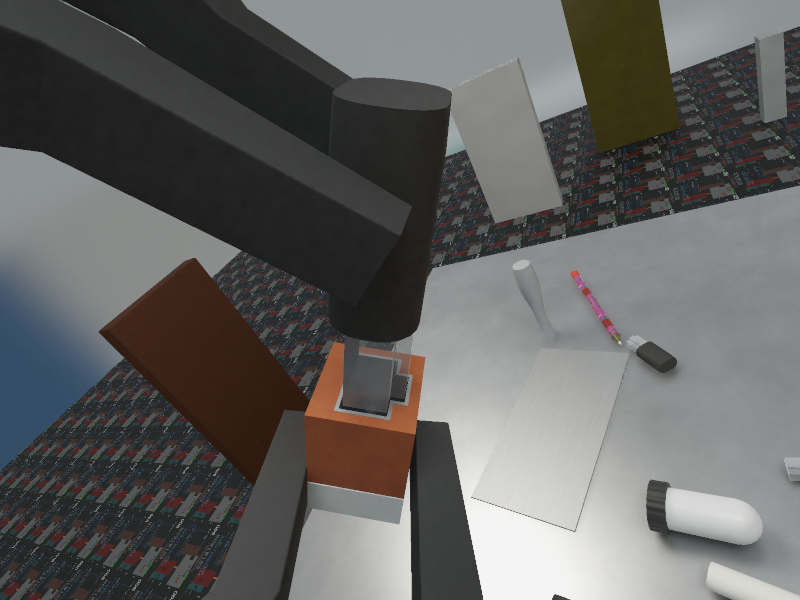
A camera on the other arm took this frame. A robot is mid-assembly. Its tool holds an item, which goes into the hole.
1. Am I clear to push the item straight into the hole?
Yes. It's lined up and straight, so push it straight in.
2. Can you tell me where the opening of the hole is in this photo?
(370, 383)
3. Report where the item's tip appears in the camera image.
(371, 382)
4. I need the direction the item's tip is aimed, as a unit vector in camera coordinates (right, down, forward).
[-0.10, 0.82, 0.56]
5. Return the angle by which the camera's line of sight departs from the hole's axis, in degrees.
45°
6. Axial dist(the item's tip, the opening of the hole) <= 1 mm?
yes
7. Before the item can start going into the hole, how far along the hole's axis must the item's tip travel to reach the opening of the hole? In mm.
0.2 mm
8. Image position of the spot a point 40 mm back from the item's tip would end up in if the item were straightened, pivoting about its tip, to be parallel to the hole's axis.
(394, 115)
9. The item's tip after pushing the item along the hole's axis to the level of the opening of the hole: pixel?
(371, 383)
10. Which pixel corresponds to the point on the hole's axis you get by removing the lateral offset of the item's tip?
(370, 382)
